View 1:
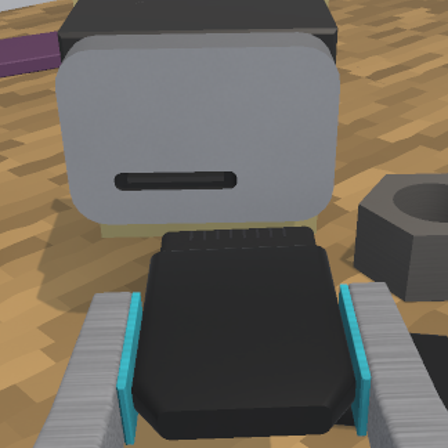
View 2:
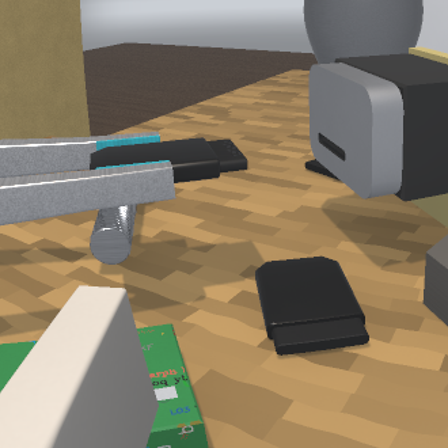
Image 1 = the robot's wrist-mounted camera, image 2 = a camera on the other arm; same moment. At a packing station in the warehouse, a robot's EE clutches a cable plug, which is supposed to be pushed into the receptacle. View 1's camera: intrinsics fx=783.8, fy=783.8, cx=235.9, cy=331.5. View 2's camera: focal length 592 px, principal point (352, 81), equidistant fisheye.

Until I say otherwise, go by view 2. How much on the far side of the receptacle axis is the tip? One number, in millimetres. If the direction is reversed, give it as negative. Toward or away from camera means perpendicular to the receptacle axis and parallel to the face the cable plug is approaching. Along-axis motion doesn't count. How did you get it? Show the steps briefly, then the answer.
View 2: tip at (238, 153), receptacle at (331, 146)
View 1: tip at (237, 238), receptacle at (175, 181)
Let g be the gap along the axis, d the offset away from view 2's camera, and s the offset downward in view 2
s ≈ -1.6 mm
In view 2 it looks 32.3 mm out along the axis: 0.94 g + 0.35 d = 32.3
In view 1 it looks 12.5 mm across the axis (right is positive): -0.89 d + 0.46 s = 12.5
Solving: g = 39.9 mm, d = -14.9 mm
So: -14.9
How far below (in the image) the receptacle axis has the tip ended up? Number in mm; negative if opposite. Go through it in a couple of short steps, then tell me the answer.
Tip at (238, 153), receptacle at (331, 146)
Gap along the axis ≈ 40.2 mm
Pushed straight in, it lands at (344, 140)
Its miss has a component of 4.1 px toward the top of the picture
Scale that way ≈ 2.63 px/mm
Offset = 4.1 / 2.63 = 1.6 mm
So: -1.6
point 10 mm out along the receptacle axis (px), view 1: (173, 199)
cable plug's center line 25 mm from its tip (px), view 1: (240, 312)
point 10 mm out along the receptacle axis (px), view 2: (307, 149)
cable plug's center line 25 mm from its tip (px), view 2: (167, 161)
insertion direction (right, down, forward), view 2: [0.91, -0.08, 0.40]
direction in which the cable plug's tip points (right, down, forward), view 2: [0.91, -0.08, 0.40]
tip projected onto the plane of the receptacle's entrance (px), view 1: (234, 154)
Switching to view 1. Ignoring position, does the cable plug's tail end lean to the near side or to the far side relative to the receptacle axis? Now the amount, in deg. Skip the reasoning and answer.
0°
